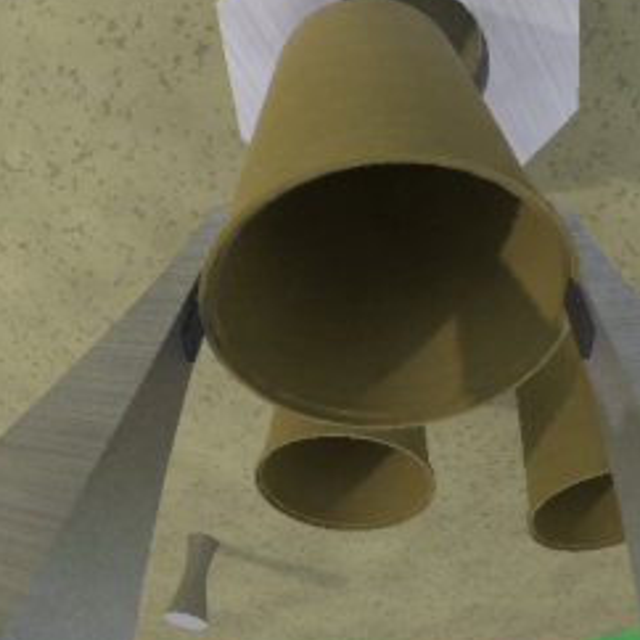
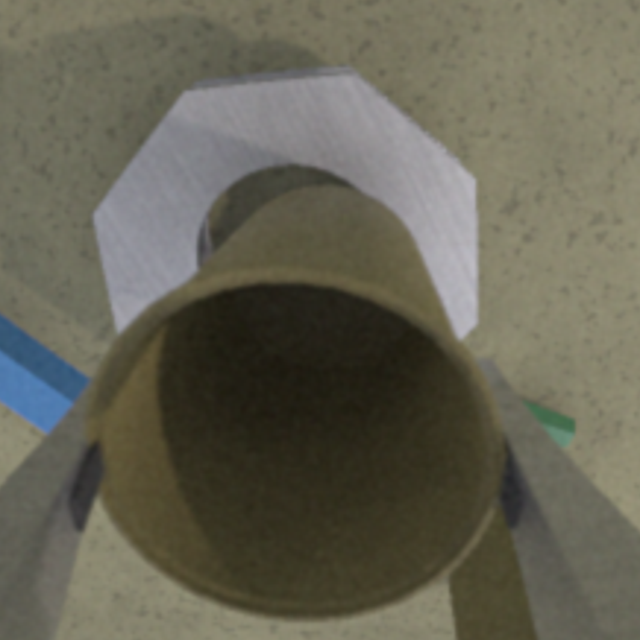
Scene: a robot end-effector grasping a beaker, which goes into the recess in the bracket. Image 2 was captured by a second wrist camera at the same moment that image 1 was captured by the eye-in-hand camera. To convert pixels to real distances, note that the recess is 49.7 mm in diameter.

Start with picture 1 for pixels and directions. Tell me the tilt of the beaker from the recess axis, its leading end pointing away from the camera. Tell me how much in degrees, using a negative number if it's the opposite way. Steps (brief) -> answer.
Leading end at (367, 85)
50 mm back along its center line: (379, 199)
If it were straight, that would be at (355, 183)
The difference has a component of 16.3 px further from the camera
At about 4.62 px/mm, that's 16.3 / 4.62 = 3.5 mm
Its back end leans asin(3.5 / 50) = 4° that way, so its leading end points nearer to the camera
Answer: -4
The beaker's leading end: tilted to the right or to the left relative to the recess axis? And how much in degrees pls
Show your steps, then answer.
Leading end at (367, 85)
50 mm back along its center line: (379, 199)
If it were straight, that would be at (355, 183)
The difference has a component of 24.4 px to the right
At about 5.37 px/mm, that's 24.4 / 5.37 = 4.5 mm
Its back end leans asin(4.5 / 50) = 5° that way, so its leading end points to the left
Answer: Left, 5 degrees
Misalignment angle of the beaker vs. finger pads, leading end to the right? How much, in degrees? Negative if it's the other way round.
-5
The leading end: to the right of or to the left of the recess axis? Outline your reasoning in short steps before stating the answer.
Leading end at (367, 85), recess at (399, 68)
Gap along the axis ≈ 14.4 mm
Pushed straight in, it lands at (369, 66)
Its miss has a component of 30.3 px to the left
Scale that way ≈ 3.65 px/mm
Offset = 30.3 / 3.65 = 8.3 mm
Answer: Left
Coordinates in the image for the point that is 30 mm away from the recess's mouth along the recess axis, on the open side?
(399, 111)
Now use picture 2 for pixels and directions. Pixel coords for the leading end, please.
(325, 282)
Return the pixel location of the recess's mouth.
(292, 258)
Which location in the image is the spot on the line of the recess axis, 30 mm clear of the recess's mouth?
(289, 307)
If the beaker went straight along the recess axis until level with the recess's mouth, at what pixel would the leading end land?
(324, 260)
